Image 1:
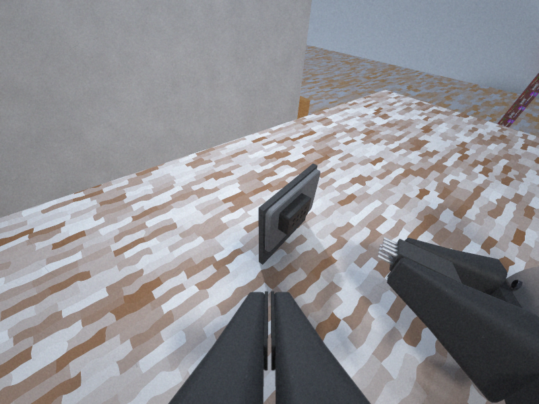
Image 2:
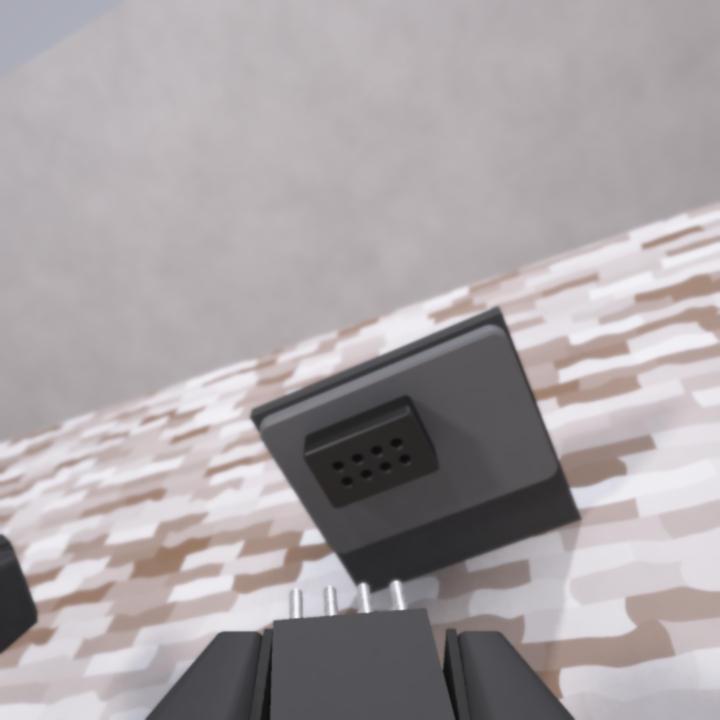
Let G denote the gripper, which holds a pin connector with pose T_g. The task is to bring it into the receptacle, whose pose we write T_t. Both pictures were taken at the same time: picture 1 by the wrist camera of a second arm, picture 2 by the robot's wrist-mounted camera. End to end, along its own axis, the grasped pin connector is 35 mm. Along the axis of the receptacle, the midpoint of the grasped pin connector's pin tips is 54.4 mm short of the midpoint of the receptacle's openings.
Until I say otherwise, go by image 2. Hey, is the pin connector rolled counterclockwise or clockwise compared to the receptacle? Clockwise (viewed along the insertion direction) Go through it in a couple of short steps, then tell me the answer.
Across its tip, its midline runs from (291, 606) to (400, 598)
Matched to the receptacle, that would run from (297, 623) to (396, 581)
So it's rolled about 25° clockwise
=> clockwise
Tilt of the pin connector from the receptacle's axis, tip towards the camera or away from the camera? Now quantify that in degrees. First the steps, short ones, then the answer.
If it were straight, the pin connector would be seen about 47° from end-on
It's seen about 45° from end-on
Its rear end leans 47 - 45 = 2° towards the camera, so its tip points away from the camera
=> 2° away
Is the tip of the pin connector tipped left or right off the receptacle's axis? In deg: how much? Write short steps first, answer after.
Tip at (346, 602)
10 mm back along its center line: (352, 656)
If it were straight, that would be at (346, 658)
The difference has a component of 5.7 px right
At about 7.18 px/mm, that's 5.7 / 7.18 = 0.8 mm
Its rear end leans asin(0.8 / 10) = 5° that way, so its tip points left
=> 5° left
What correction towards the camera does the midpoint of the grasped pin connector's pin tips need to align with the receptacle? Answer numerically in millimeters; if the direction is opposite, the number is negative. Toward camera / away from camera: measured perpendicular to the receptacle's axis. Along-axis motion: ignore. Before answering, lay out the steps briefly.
Image 2: tip at (346, 602), receptacle at (371, 463)
Image 1: tip at (380, 246), receptacle at (299, 216)
Let g be the gap along the axis, d the offset away from image 2's camera, and s the offset to the right in image 2
s ≈ -5.7 mm
In image 2 it looks 20.8 mm out along the axis: 0.58 g + 0.81 d + 0.03 s = 20.8
In image 1 it looks 48.7 mm out along the axis: 0.96 g + 0.14 d + 0.26 s = 48.7
Solving: g = 54.2 mm, d = -12.9 mm
=> -12.9
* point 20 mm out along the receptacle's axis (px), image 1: (323, 230)
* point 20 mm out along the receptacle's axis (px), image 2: (375, 519)
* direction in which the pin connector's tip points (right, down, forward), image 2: [-0.10, -0.40, 0.91]
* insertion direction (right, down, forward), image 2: [-0.02, -0.44, 0.90]
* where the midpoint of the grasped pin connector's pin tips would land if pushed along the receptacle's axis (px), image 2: (345, 416)
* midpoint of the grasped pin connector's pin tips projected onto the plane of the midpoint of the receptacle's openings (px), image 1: (302, 202)
